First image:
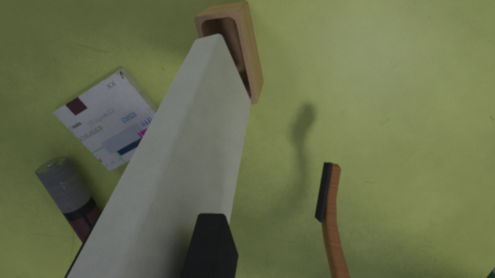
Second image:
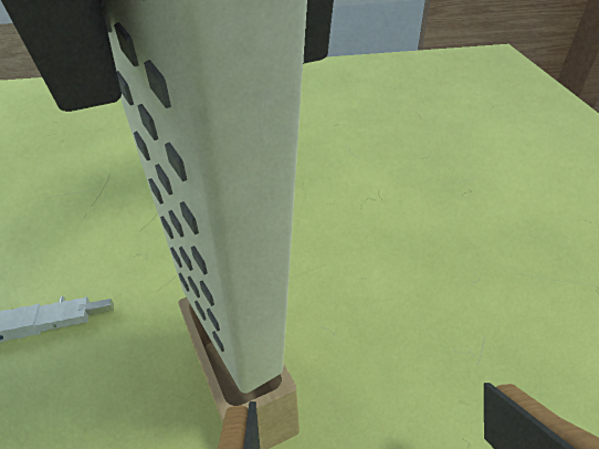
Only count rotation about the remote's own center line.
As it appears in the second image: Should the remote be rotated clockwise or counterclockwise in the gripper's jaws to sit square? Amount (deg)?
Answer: Clockwise, 13.2°

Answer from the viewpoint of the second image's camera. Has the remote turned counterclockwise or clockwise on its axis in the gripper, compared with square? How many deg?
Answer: Counterclockwise, 13.2°

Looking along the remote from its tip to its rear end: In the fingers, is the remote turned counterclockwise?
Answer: No

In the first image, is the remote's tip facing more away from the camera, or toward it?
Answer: Away

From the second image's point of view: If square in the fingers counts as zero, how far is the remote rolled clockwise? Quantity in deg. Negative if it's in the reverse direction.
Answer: -13.2
